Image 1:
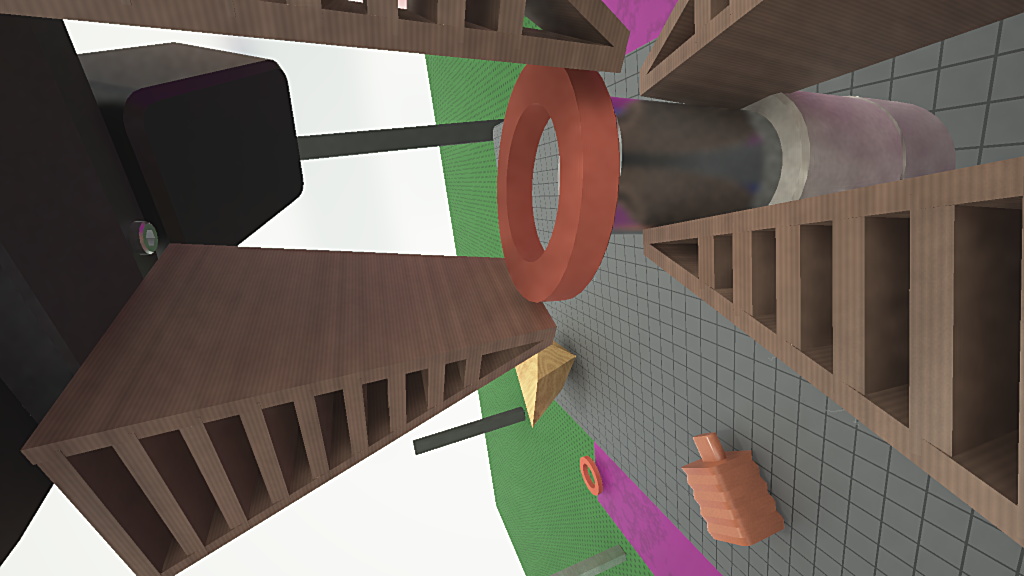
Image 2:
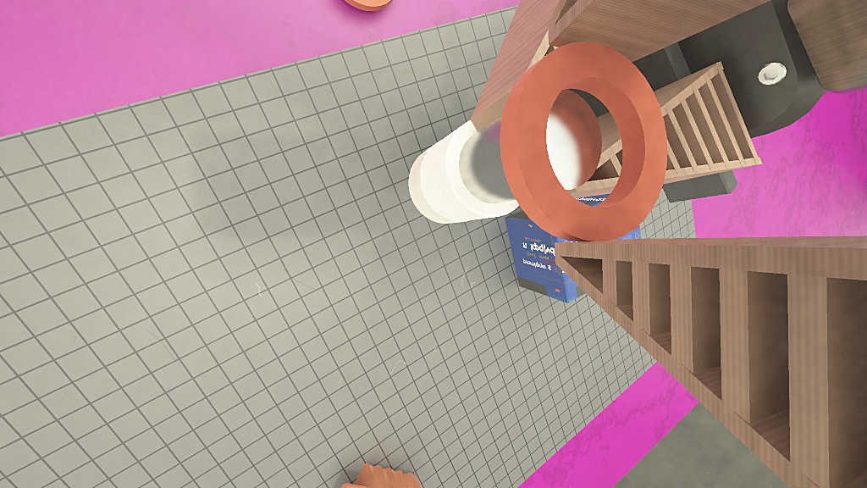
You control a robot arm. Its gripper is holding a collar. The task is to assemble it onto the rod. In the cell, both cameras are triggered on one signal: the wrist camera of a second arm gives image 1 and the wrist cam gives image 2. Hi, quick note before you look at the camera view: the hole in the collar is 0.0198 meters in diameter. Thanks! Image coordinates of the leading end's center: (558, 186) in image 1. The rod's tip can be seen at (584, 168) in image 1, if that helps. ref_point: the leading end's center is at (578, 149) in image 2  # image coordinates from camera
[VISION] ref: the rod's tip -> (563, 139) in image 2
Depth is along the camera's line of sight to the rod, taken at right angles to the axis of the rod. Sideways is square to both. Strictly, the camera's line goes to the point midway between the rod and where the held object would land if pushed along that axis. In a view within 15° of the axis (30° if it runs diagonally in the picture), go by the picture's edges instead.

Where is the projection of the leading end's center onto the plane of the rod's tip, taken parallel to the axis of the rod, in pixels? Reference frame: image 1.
(580, 187)
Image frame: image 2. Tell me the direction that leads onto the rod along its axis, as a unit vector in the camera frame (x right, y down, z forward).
[-0.36, -0.01, 0.93]
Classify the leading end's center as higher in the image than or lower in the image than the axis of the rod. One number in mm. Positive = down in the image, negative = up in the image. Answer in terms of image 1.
3
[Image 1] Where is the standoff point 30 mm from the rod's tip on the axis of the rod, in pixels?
(340, 158)
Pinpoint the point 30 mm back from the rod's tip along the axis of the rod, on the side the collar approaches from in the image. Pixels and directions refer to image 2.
(792, 49)
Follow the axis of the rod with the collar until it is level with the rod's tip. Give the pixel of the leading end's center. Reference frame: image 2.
(564, 154)
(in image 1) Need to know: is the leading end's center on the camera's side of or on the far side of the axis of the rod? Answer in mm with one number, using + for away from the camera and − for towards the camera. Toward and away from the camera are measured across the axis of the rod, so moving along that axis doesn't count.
1
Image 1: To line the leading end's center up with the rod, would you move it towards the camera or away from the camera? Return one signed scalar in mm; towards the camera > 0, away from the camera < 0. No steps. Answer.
1
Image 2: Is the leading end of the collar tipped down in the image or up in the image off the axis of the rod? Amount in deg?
0.0 degrees
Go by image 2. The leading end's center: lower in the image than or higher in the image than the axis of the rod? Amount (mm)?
3 mm lower
